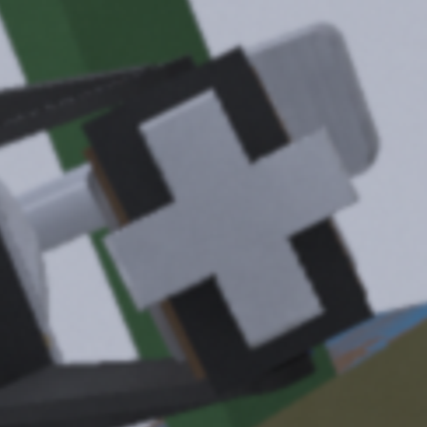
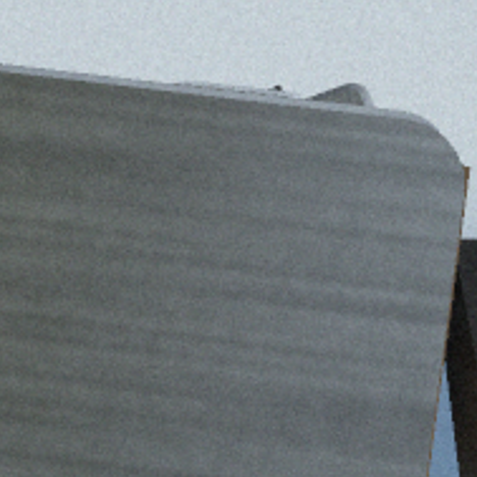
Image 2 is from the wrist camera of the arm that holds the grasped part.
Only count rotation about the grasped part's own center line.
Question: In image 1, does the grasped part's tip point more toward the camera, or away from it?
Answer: Toward
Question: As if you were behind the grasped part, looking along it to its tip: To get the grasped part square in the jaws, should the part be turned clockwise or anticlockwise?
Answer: Anticlockwise
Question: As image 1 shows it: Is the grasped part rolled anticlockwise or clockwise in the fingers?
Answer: Anticlockwise
